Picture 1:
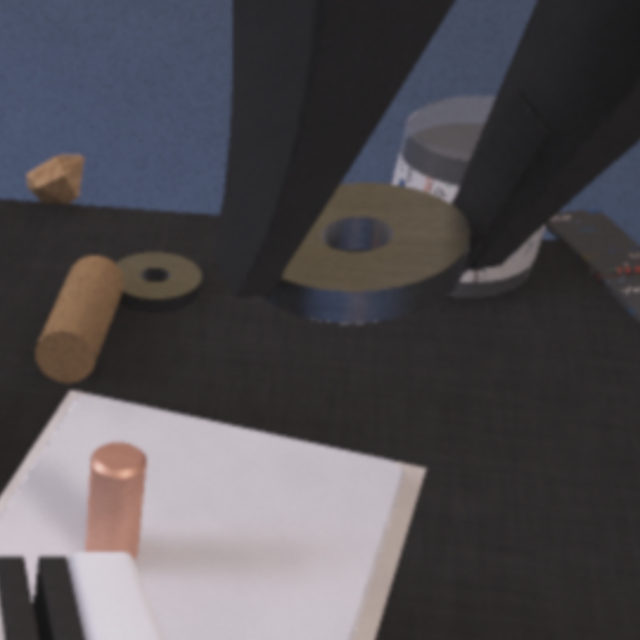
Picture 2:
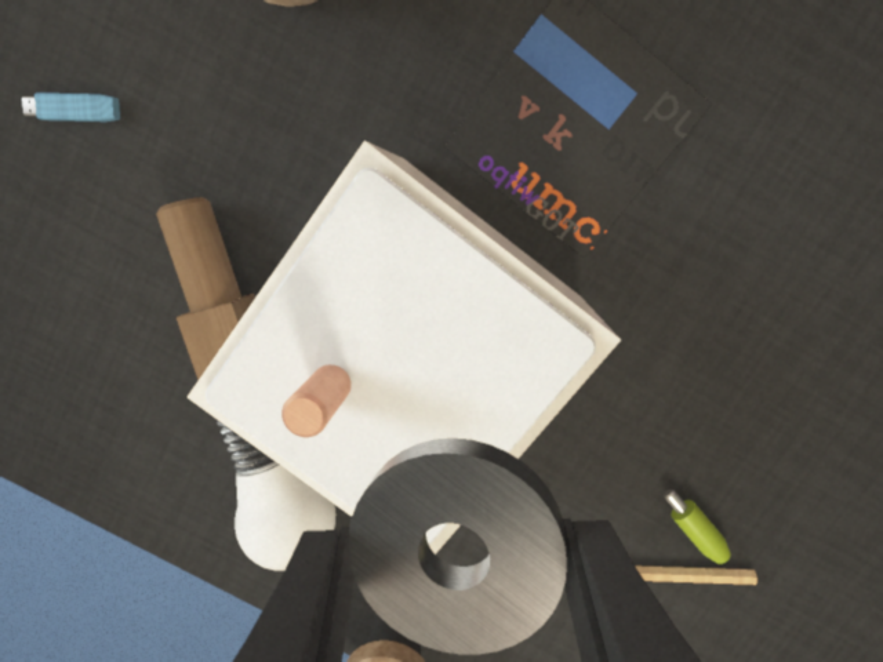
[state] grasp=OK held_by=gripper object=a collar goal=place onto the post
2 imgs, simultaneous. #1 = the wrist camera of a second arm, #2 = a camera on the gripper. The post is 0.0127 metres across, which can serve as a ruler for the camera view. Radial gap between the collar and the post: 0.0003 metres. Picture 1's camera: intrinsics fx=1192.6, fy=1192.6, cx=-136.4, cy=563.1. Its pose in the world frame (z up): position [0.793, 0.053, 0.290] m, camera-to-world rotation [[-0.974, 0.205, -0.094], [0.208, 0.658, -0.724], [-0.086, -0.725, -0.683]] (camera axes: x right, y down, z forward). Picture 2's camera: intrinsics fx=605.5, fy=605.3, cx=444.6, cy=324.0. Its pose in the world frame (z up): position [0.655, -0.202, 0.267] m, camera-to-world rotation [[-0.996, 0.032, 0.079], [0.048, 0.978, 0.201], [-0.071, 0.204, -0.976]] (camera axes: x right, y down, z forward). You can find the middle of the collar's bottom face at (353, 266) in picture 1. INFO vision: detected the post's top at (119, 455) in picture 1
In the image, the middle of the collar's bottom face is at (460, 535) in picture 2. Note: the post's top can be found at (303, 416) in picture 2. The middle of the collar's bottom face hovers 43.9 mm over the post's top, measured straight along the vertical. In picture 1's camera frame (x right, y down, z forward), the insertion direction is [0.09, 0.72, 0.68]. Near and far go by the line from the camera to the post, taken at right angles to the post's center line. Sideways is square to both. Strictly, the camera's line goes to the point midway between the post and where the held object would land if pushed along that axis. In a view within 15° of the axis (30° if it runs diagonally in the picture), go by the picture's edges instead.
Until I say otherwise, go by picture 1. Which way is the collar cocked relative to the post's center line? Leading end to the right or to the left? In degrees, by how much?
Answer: Right, 6°
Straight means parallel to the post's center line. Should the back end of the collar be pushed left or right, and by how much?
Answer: Right, 6°
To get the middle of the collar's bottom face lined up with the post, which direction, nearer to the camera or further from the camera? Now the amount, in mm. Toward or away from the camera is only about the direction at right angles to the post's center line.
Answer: Nearer, 14 mm
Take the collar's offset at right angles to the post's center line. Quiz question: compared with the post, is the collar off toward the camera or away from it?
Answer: Away from it
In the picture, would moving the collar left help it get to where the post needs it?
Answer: Yes
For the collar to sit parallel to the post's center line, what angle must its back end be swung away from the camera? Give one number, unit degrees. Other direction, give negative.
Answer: 3
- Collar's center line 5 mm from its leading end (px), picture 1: (356, 244)
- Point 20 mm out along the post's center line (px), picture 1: (124, 383)
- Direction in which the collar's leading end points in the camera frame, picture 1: [0.20, 0.70, 0.68]
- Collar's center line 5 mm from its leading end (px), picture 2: (455, 550)
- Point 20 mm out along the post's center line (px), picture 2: (277, 447)
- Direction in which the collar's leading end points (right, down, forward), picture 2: [0.18, -0.20, 0.96]
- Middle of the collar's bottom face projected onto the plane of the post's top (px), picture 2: (467, 444)
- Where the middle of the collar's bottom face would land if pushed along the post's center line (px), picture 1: (316, 440)
